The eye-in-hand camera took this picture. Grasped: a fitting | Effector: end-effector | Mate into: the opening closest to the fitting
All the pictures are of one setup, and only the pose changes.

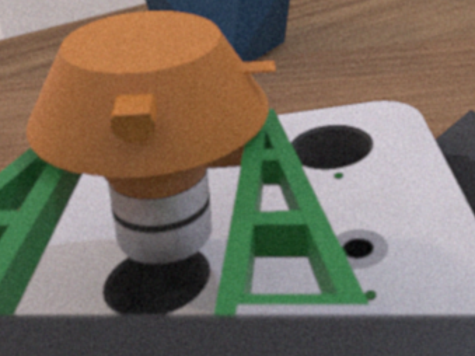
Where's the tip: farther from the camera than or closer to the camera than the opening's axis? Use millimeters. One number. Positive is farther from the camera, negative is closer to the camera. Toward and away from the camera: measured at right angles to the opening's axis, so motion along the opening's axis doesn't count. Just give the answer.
4.3

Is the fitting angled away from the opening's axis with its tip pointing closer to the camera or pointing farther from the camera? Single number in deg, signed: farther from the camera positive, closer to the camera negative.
2

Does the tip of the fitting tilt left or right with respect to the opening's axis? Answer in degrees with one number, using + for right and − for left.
-5
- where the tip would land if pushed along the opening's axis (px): (171, 259)

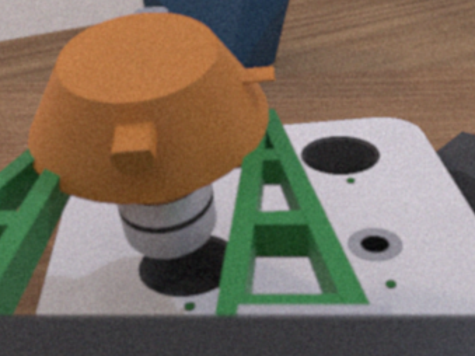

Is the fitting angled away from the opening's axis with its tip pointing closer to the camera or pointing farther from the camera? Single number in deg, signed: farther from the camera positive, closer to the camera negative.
12

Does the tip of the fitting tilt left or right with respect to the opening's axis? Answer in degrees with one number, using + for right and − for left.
3
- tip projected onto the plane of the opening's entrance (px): (175, 265)

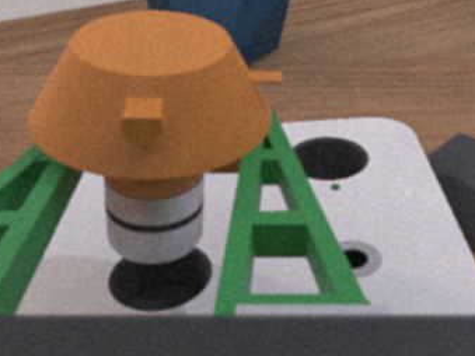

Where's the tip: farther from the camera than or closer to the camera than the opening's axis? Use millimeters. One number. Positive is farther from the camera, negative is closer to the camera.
0.0

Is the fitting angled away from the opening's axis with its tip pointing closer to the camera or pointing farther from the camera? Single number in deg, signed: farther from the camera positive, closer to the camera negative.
2

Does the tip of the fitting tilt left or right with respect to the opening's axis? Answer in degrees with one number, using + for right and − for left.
-5
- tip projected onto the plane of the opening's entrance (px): (160, 274)

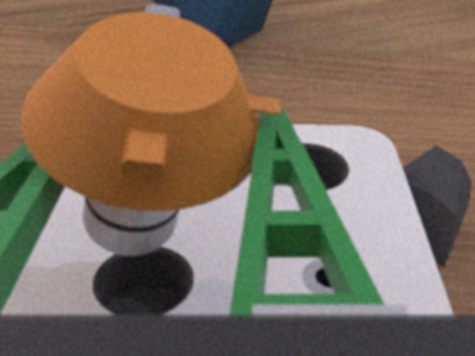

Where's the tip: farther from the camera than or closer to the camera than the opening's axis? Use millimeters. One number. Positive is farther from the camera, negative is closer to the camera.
2.1

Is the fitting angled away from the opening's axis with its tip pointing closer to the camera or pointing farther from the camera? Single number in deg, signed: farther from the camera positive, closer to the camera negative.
9

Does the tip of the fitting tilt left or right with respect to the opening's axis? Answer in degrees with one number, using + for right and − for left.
-8
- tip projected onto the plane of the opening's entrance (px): (132, 273)

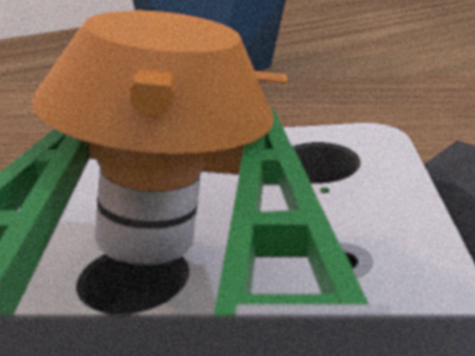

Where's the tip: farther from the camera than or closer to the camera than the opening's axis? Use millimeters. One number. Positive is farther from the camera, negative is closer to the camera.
4.4

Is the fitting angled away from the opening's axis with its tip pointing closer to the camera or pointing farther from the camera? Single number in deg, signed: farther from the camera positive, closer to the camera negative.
-3

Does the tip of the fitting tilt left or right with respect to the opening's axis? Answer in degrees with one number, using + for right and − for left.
-10
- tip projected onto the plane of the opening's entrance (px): (146, 259)

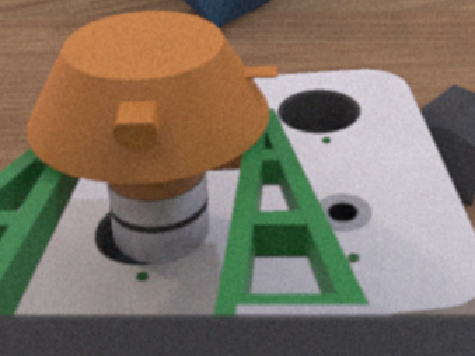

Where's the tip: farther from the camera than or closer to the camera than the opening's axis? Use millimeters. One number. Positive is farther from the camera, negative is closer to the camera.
-2.4

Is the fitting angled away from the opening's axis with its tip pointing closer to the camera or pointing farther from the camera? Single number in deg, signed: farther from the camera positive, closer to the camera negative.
-1

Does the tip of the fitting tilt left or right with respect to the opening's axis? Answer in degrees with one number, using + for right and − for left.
-2
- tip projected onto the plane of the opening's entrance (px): (162, 234)
